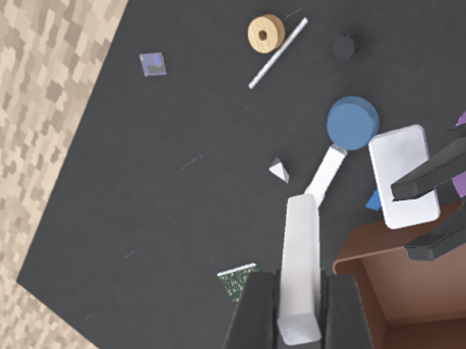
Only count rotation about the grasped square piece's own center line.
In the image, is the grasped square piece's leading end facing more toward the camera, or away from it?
Away
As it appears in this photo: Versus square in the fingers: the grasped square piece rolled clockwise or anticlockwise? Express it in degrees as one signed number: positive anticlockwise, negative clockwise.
16
